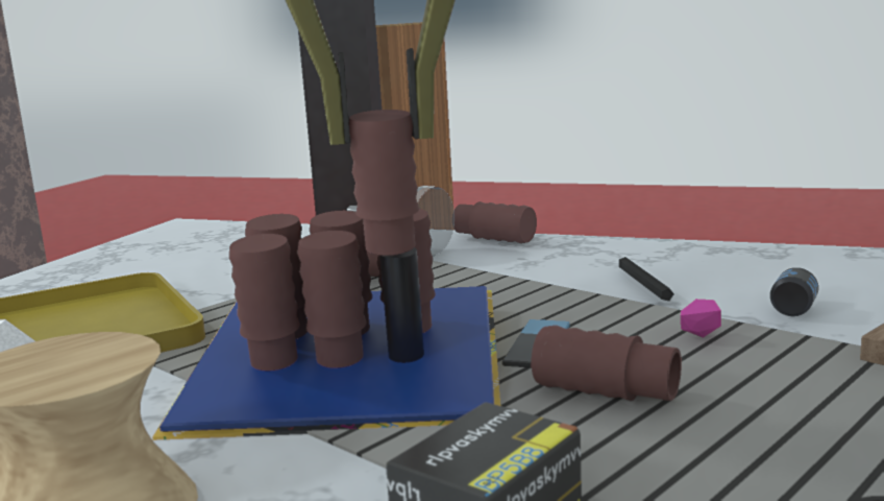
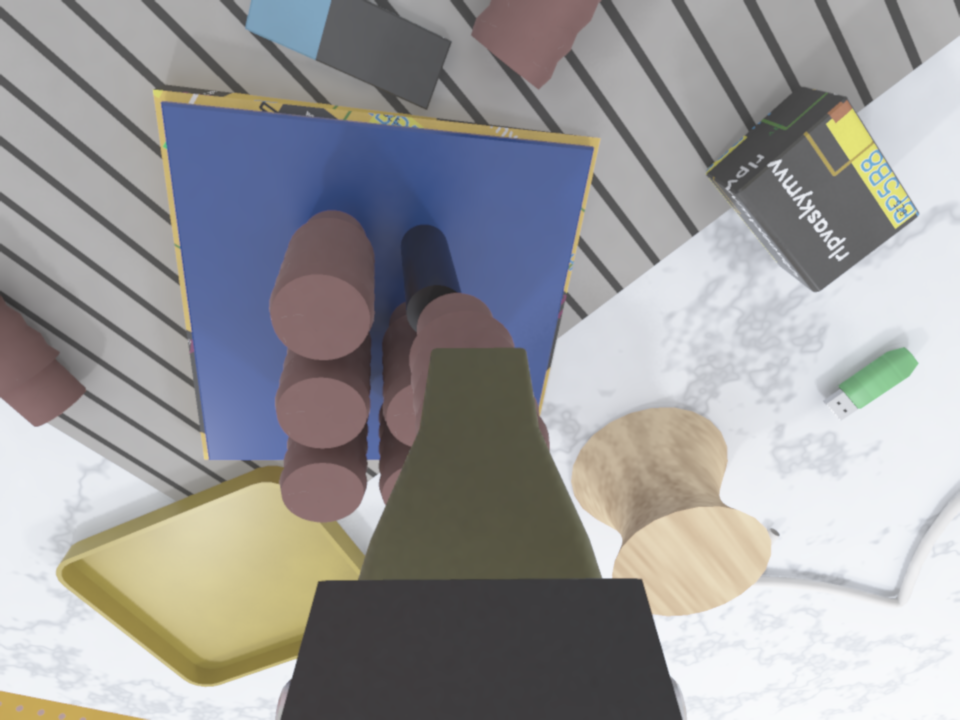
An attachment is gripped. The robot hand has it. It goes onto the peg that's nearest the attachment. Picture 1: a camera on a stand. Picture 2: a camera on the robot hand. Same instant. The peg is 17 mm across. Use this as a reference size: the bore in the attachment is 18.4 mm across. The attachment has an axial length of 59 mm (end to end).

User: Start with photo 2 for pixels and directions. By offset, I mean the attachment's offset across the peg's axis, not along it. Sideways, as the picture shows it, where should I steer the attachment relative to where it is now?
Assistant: Further left

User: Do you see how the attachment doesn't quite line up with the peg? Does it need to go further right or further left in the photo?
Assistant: It needs to go further left.

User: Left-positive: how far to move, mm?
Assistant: 4.5 mm

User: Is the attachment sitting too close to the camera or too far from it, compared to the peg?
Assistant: Too far

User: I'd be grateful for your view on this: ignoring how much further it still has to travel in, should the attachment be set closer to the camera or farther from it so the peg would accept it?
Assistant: closer
